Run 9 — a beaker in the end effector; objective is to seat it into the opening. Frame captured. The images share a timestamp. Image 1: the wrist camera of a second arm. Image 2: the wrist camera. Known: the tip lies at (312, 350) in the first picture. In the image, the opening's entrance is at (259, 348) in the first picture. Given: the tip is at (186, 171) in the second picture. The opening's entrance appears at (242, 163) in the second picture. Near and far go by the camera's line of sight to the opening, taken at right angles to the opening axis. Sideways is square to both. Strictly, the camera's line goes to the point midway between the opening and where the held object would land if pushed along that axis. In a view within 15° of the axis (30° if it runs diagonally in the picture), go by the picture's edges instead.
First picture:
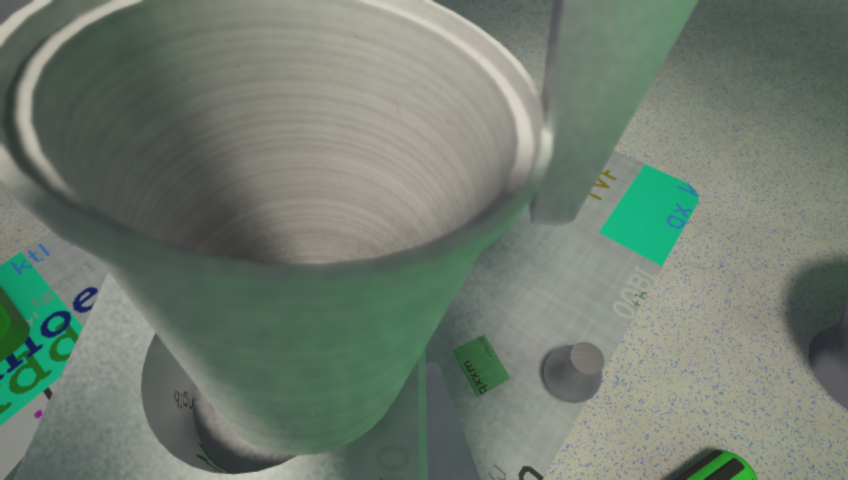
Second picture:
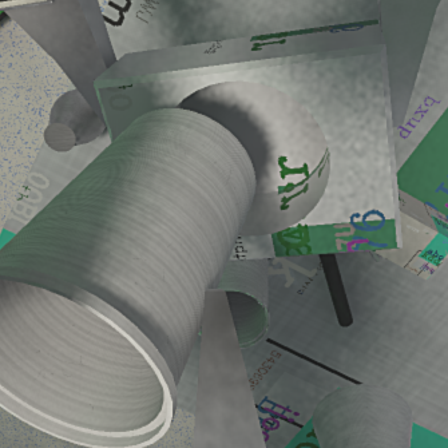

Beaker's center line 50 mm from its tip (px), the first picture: (310, 163)
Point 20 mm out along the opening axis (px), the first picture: (226, 311)
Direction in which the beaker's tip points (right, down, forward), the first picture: [-0.20, 0.62, 0.76]
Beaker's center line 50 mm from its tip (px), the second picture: (87, 318)
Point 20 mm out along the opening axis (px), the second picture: (230, 201)
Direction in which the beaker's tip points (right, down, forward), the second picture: [0.26, -0.50, 0.83]
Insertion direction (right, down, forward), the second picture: [0.10, -0.41, 0.91]
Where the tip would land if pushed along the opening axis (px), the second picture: (193, 158)
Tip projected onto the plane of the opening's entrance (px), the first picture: (319, 362)

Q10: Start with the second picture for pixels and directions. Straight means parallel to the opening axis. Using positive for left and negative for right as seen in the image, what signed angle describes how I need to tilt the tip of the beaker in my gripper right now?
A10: 6°

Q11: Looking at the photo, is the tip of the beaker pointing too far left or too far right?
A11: It's pointing too far right.

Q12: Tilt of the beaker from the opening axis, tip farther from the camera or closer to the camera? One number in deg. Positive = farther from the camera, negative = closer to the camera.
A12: -10

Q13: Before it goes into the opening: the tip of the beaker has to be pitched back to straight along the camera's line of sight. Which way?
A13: Away from the lens

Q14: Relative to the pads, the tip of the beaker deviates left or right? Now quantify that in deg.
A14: Right, 15°
